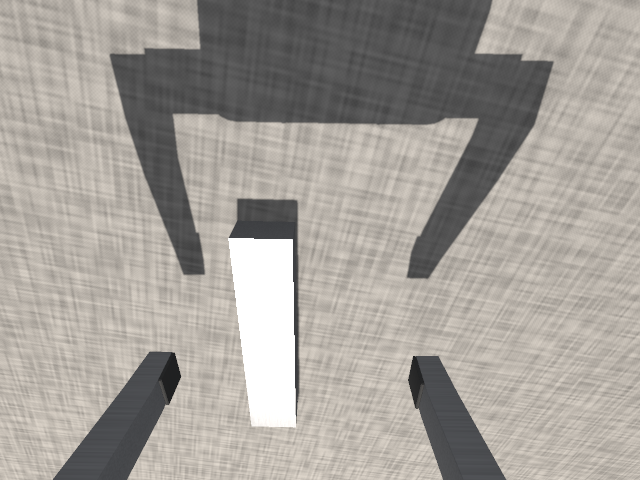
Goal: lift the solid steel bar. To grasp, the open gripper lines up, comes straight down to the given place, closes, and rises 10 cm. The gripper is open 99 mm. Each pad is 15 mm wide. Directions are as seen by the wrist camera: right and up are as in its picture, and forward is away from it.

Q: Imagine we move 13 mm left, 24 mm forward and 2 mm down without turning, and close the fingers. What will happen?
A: The fingers miss it, and close on air.
